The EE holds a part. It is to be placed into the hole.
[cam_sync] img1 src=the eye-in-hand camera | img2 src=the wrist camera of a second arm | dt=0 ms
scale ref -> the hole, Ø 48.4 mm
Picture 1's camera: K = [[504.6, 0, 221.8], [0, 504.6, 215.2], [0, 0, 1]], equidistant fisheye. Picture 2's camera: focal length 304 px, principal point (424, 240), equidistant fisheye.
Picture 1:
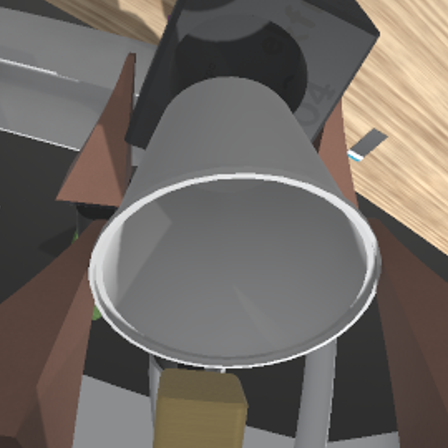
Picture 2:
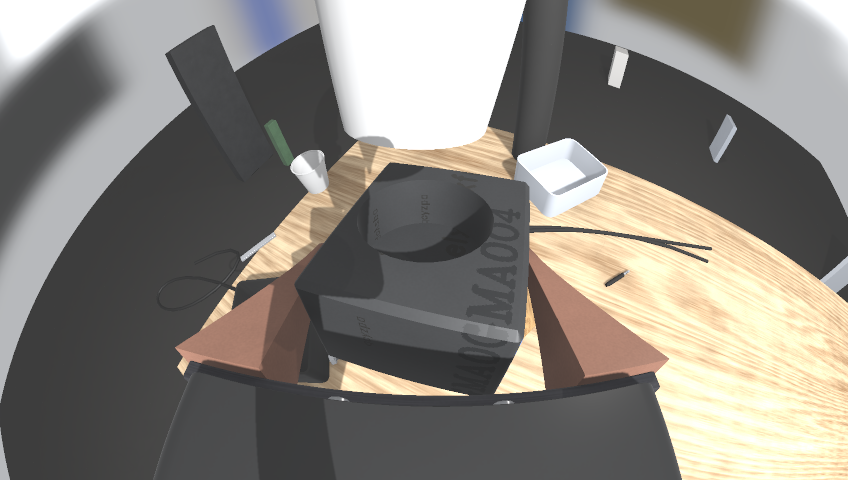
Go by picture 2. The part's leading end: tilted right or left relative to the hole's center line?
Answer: Left

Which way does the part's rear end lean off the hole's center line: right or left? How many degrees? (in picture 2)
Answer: Right, 2.5 deg

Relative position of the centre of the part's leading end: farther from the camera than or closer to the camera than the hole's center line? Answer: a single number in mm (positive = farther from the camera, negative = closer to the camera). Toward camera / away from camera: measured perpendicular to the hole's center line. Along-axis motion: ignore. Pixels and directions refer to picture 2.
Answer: -3

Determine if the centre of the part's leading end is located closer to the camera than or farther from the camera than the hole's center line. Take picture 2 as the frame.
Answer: Closer

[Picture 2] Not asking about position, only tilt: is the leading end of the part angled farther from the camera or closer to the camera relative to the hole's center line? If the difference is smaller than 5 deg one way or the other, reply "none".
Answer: none

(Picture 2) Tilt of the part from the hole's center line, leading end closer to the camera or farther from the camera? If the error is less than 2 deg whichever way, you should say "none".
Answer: none

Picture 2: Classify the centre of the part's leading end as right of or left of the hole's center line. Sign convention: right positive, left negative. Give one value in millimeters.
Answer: -3

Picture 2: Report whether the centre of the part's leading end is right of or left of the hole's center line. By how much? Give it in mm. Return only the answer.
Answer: Left, 3 mm
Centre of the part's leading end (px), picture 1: (227, 139)
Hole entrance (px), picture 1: (238, 79)
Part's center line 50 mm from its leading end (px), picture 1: (234, 266)
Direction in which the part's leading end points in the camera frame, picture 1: [-0.02, -0.66, 0.75]
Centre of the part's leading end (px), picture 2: (414, 120)
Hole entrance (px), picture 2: (425, 213)
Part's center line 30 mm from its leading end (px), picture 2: (418, 15)
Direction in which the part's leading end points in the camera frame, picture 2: [-0.04, 0.75, 0.66]
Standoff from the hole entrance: 35 mm
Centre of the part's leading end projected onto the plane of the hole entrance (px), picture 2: (416, 218)
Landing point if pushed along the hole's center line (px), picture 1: (228, 86)

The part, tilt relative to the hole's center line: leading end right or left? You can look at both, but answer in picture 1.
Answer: Left
